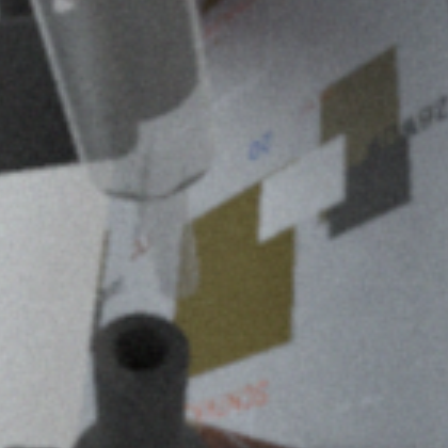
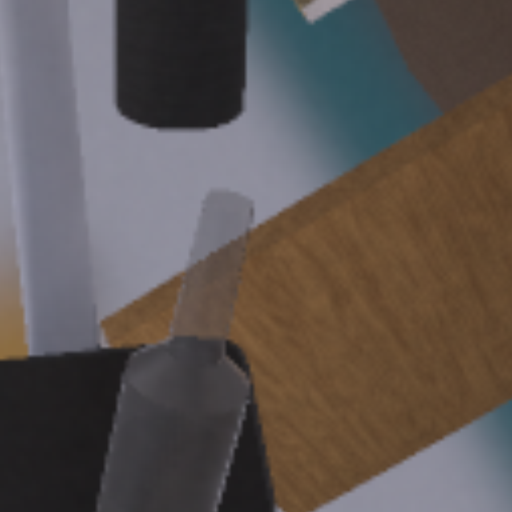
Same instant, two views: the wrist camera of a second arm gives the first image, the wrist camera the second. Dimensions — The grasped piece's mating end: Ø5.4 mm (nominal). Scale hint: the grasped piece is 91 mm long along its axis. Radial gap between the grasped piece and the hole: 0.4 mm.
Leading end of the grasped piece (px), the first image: (178, 282)
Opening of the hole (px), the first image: (141, 349)
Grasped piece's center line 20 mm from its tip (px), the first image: (146, 140)
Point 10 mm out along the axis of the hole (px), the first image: (141, 290)
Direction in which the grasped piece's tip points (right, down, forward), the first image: [0.18, 0.56, 0.81]
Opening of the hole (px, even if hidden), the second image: (179, 109)
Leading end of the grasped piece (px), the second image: (230, 200)
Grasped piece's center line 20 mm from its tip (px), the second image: (185, 389)
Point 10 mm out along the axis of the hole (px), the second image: (178, 214)
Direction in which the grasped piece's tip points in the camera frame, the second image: [0.16, -0.81, -0.56]
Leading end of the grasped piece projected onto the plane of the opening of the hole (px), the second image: (233, 120)
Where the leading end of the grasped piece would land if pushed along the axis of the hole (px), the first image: (175, 325)
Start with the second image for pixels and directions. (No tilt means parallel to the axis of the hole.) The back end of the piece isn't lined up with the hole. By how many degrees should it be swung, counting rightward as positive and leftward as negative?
+10°
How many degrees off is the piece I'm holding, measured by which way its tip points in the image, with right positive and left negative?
10°
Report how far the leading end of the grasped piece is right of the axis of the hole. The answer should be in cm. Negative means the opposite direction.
0.45
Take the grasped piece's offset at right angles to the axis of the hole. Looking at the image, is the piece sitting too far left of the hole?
No
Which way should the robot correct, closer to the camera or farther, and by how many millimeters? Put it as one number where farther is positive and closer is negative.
+2.1 mm
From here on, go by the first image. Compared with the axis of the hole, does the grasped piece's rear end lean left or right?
Left
